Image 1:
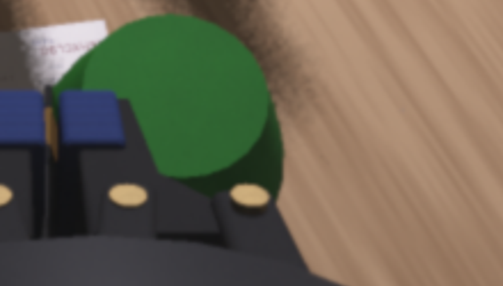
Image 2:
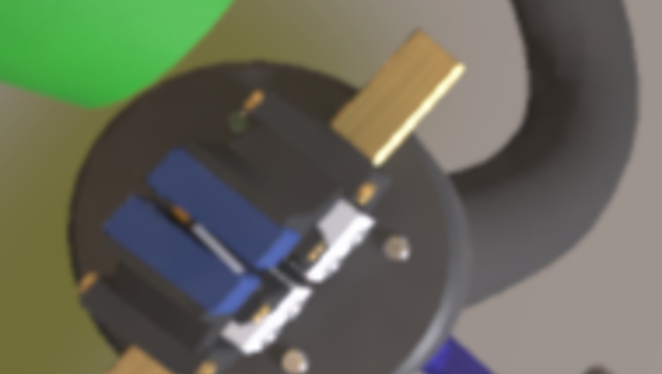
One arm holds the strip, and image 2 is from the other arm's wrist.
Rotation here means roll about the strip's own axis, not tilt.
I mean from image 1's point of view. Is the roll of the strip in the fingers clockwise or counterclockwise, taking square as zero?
counterclockwise
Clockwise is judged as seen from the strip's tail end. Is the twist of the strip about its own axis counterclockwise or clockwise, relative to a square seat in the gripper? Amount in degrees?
10° counterclockwise
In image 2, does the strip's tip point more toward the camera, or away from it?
toward
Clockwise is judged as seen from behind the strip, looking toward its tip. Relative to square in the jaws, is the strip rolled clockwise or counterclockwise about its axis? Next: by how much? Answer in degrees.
10° counterclockwise
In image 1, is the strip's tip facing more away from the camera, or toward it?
away
